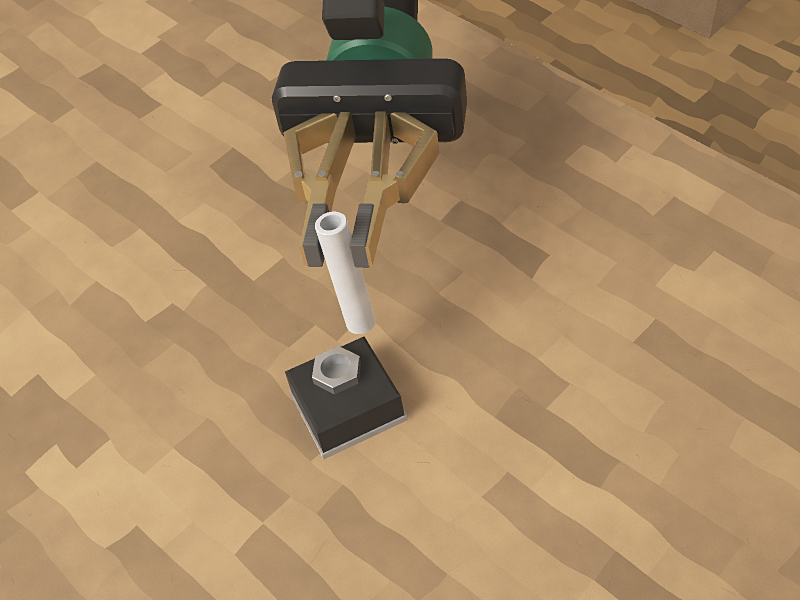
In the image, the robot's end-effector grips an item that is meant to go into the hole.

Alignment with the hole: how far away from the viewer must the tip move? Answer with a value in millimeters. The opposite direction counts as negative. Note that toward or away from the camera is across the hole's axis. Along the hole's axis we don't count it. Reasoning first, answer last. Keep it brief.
Tip at [361, 322], hole at [335, 366]
Gap along the axis ≈ 15.2 mm
Pushed straight in, it lands at [364, 337]
Its miss has a component of 21.2 px away from the viewer
Scale that way ≈ 1.19 px/mm
Offset = 21.2 / 1.19 = 17.8 mm
Final answer: -17.8

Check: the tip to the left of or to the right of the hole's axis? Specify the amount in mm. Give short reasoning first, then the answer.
Tip at [361, 322], hole at [335, 366]
Gap along the axis ≈ 15.2 mm
Pushed straight in, it lands at [364, 337]
Its miss has a component of 34.7 px to the right
Scale that way ≈ 1.54 px/mm
Offset = 34.7 / 1.54 = 22.5 mm
Final answer: right, 22.5 mm

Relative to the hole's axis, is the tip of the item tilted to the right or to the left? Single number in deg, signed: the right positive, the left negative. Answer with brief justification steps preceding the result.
Tip at [361, 322]
50 mm back along its center line: [345, 270]
If it were straight, that would be at [349, 270]
The difference has a component of 3.8 px to the left
At about 1.64 px/mm, that's 3.8 / 1.64 = 2.3 mm
Its rear end leans asin(2.3 / 50) = 3° that way, so its tip points to the right
Final answer: 3

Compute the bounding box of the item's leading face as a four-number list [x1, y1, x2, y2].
[346, 311, 375, 334]

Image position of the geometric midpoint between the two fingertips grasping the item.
[336, 256]

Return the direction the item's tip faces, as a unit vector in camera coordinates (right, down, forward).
[0.16, 0.65, 0.74]
